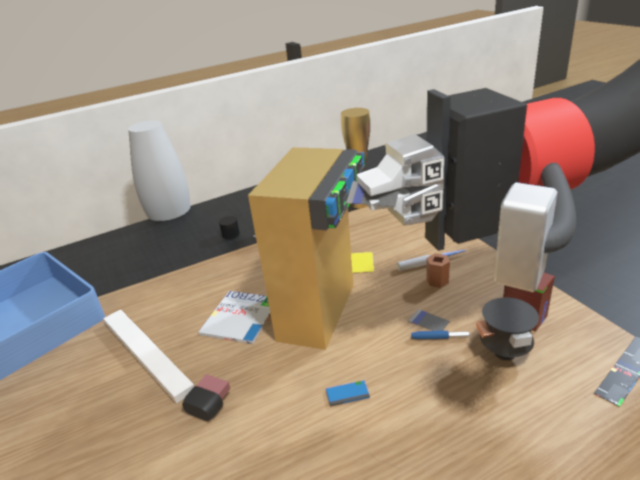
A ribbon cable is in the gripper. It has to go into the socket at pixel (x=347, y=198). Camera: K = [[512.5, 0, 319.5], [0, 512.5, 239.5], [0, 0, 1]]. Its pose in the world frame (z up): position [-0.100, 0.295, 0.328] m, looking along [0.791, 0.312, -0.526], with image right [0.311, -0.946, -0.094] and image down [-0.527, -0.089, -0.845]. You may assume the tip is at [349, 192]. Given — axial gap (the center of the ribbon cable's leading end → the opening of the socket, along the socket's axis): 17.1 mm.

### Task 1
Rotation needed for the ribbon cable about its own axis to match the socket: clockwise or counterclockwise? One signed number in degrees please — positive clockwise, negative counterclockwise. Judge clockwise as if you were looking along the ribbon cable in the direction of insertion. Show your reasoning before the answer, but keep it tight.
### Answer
Across its tip, its midline runs from [346, 202] to [353, 181]
Matched to the socket, that would run from [346, 198] to [353, 185]
So it's rolled about 20° counterclockwise
=> 20
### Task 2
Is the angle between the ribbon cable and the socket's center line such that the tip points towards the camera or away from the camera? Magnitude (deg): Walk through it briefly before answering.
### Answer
If it were straight, the ribbon cable would be seen about 75° from end-on
It's seen about 75° from end-on
Its back end leans 75 - 75 = 0°
=> 0°
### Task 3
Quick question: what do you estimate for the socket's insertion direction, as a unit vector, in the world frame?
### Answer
[0.00, 1.00, 0.00]
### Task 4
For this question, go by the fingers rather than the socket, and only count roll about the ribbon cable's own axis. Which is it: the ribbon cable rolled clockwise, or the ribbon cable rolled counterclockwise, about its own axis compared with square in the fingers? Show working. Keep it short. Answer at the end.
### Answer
Across its tip, its midline runs from [346, 202] to [353, 181]
Square in the fingers, that would run from [346, 198] to [353, 185]
So it's rolled about 20° counterclockwise
=> Counterclockwise
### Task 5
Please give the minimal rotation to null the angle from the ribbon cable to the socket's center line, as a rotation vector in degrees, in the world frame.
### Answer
[0, 0, 0]
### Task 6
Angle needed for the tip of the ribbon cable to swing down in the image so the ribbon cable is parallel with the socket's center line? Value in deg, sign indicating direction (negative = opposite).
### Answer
0
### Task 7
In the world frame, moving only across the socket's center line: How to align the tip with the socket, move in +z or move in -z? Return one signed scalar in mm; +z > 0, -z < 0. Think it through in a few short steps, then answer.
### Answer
Move down in the image ≈ 4.8 mm, along [-0.47, 0.00, -0.88]
Move away from the camera ≈ 57.4 mm, along [0.88, 0.00, -0.47]
z: 4.8 × -0.88 + 57.4 × -0.47 = -31.2 mm
=> -31.2
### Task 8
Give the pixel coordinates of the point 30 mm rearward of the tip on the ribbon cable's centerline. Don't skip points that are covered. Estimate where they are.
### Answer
[392, 194]
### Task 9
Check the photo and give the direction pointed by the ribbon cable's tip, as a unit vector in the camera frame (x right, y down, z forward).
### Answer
[-0.95, -0.09, 0.31]
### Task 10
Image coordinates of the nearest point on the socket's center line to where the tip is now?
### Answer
[368, 199]
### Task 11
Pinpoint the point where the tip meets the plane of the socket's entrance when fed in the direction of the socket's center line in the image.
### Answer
[326, 190]
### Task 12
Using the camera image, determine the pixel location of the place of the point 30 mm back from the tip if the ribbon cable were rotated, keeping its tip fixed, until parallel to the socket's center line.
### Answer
[392, 194]
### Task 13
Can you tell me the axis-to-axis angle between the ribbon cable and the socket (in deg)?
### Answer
0°
